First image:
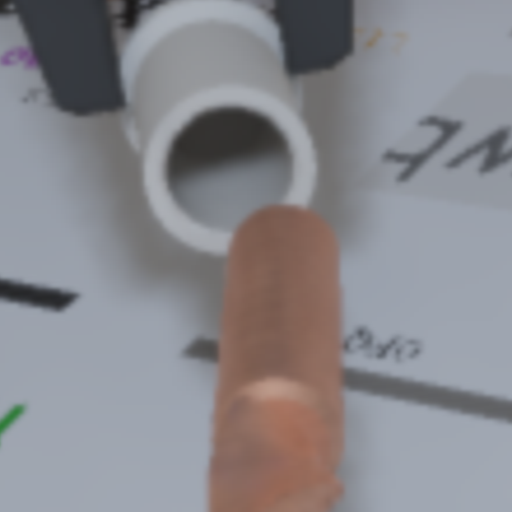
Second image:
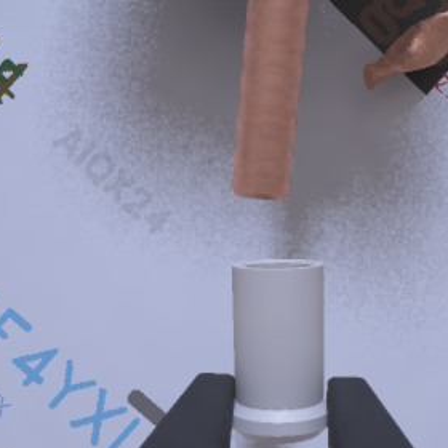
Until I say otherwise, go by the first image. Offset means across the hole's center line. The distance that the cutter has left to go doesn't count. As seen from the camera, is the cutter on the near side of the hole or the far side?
far
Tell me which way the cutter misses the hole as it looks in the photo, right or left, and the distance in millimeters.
Right, 3 millimeters
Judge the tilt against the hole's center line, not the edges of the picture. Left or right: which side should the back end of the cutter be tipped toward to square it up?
Right
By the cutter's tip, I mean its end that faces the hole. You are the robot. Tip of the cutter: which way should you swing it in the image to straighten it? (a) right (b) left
b
